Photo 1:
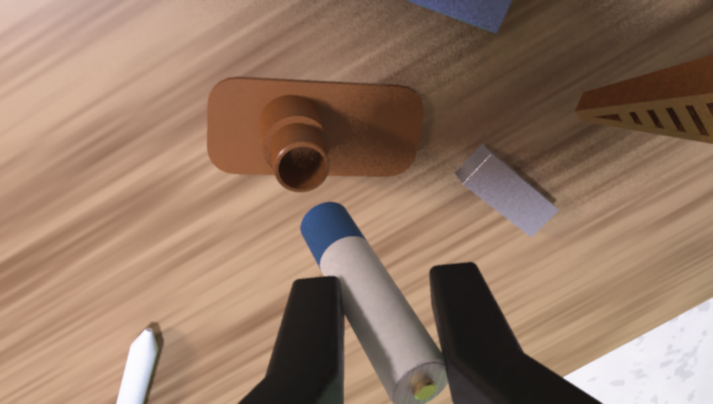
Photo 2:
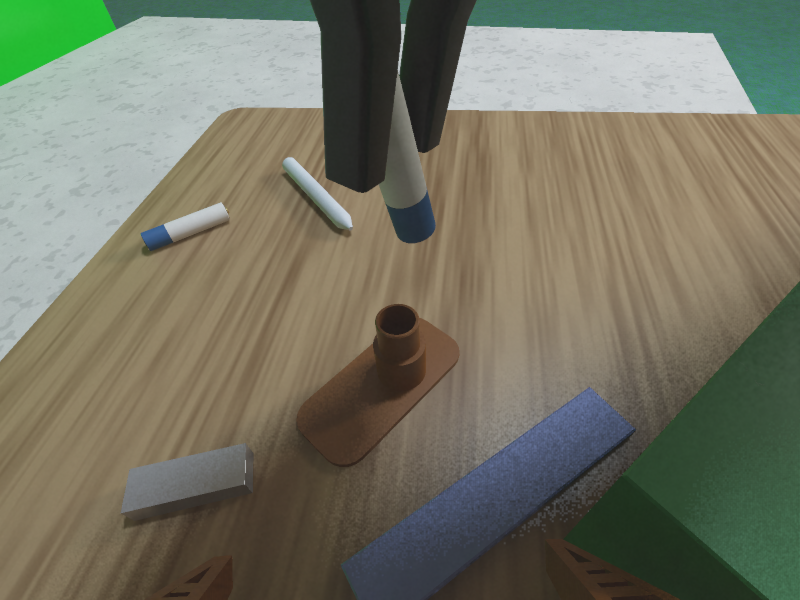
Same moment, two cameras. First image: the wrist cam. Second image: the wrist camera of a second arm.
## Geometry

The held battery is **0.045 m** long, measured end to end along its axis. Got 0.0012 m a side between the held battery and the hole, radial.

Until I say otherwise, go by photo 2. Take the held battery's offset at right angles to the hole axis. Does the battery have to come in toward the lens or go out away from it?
out

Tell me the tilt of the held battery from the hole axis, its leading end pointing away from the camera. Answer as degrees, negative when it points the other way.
5.1

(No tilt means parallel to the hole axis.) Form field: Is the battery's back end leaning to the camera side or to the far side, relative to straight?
The back end leans 5.1° to the camera side.

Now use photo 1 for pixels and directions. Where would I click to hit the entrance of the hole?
(302, 168)

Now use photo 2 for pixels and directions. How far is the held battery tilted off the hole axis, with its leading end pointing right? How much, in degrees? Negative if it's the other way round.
11.1

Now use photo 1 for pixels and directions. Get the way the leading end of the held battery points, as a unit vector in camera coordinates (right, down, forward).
[-0.38, -0.54, 0.75]

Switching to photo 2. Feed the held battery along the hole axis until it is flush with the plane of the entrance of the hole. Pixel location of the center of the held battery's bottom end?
(419, 330)

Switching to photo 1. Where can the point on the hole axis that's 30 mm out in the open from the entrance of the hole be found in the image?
(318, 225)

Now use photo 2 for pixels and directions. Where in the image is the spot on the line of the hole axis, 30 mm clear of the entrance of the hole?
(391, 254)

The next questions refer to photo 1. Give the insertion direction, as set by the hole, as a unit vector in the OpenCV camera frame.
[-0.20, -0.49, 0.85]

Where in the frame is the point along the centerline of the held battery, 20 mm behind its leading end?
(361, 284)

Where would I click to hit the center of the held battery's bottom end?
(324, 222)

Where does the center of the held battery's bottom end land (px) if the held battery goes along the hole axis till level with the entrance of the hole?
(299, 138)

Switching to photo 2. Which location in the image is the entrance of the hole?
(397, 319)

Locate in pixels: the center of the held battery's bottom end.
(416, 229)

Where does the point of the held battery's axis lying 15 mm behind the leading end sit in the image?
(402, 184)

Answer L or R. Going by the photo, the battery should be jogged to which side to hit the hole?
L

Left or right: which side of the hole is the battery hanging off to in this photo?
right

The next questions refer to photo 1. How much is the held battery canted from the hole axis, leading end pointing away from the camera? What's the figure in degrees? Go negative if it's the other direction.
-7.8

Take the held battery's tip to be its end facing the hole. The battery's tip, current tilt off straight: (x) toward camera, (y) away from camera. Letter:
x
